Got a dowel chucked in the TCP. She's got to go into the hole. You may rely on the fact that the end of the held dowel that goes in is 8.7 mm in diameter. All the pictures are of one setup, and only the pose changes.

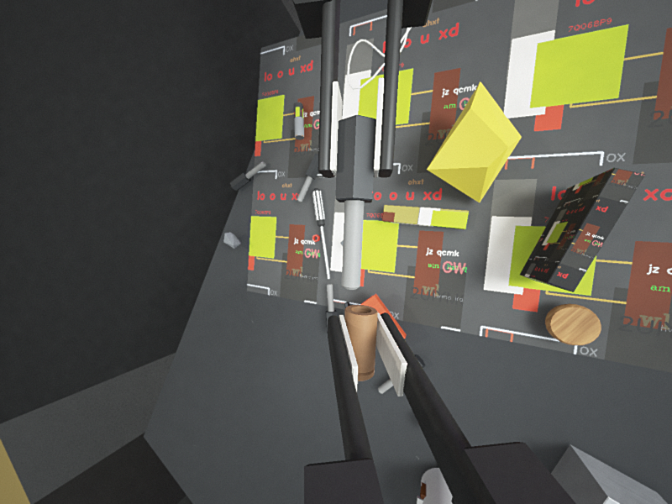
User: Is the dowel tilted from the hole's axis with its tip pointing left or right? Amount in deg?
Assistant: 0.0 degrees
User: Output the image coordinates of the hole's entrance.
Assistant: (361,309)
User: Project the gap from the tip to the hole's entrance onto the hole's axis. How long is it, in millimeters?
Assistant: 10.9 mm

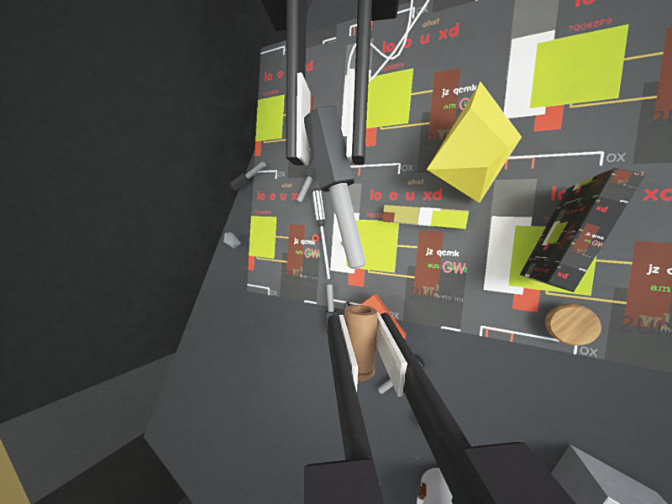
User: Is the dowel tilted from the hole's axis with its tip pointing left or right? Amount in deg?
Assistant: 16.2 degrees right
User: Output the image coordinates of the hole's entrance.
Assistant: (361,309)
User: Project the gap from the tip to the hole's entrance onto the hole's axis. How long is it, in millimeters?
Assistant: 19.9 mm

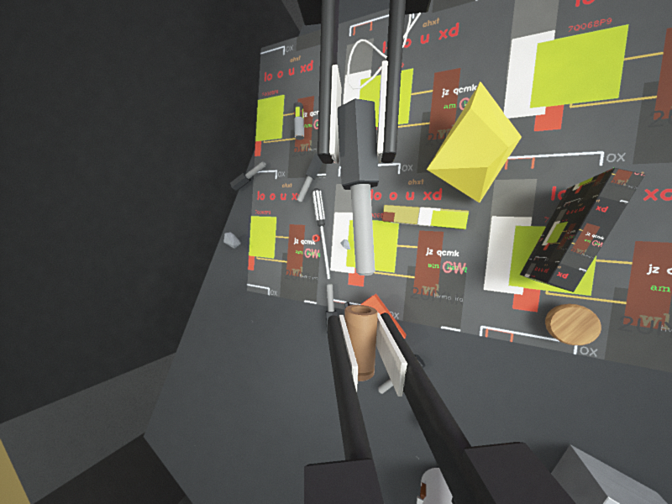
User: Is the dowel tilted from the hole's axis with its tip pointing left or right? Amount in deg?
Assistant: 6.0 degrees right
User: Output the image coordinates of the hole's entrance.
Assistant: (361,309)
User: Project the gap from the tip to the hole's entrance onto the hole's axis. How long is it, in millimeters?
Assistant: 17.8 mm

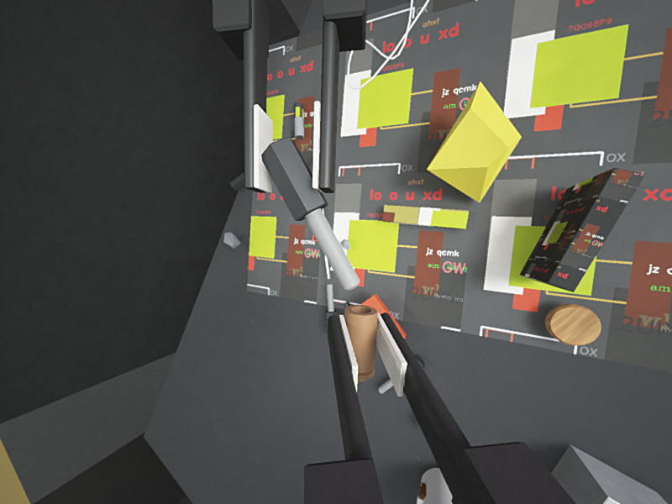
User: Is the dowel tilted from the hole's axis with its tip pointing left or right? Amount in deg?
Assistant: 30.6 degrees right
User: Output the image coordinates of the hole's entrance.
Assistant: (361,309)
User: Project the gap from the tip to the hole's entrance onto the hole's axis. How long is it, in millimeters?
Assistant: 10.9 mm

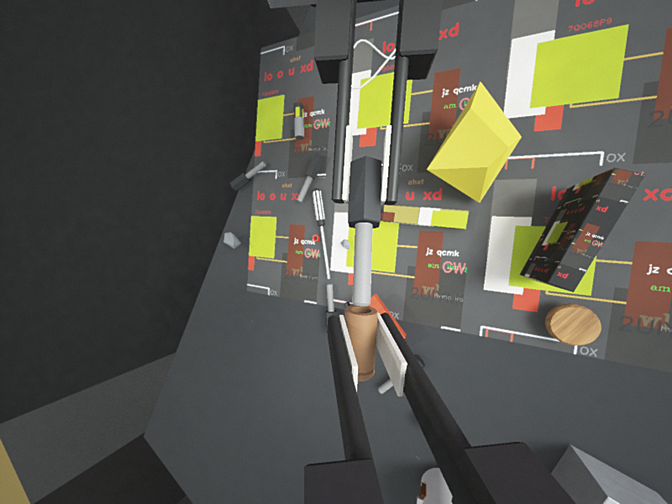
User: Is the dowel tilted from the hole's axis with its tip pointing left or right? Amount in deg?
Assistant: 0.9 degrees right
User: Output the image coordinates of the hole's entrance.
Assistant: (361,309)
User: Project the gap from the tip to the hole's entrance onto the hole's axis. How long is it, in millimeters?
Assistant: 2.5 mm

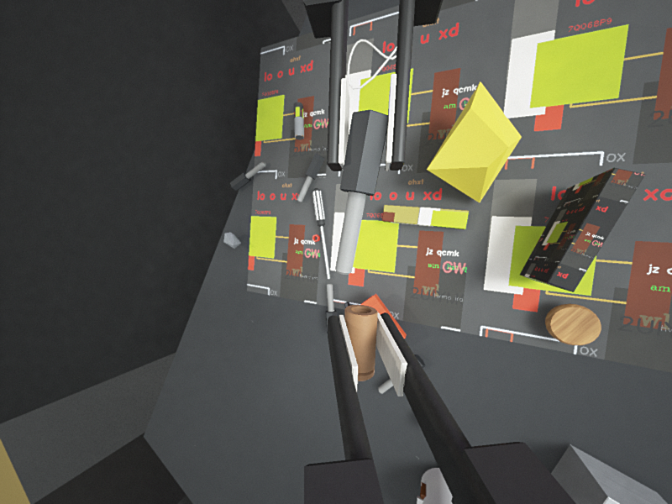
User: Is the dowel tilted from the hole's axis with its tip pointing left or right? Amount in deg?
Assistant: 8.0 degrees left
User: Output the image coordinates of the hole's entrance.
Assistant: (361,309)
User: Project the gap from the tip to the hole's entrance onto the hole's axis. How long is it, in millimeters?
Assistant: 16.0 mm

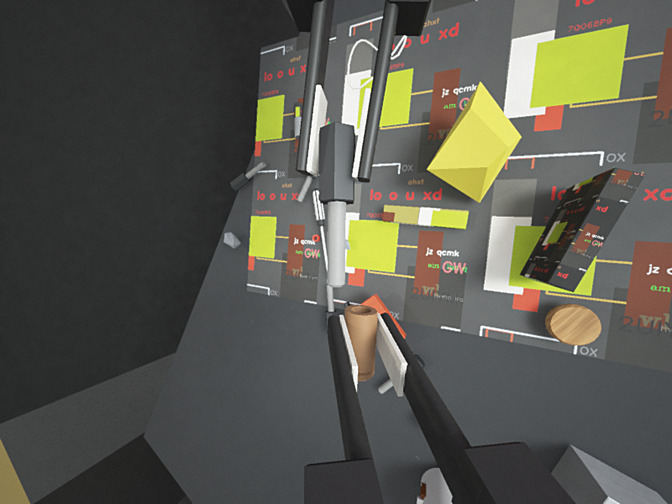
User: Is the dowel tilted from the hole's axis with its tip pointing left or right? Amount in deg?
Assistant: 1.5 degrees right
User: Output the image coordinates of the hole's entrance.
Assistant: (361,309)
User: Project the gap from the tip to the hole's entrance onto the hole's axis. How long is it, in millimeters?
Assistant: 10.7 mm

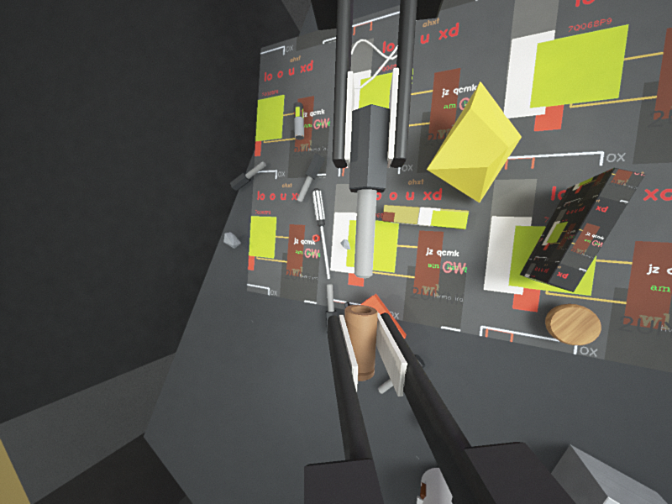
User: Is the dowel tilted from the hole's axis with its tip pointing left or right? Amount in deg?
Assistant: 0.0 degrees
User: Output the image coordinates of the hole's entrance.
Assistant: (361,309)
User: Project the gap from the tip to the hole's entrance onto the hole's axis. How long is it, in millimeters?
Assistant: 15.9 mm
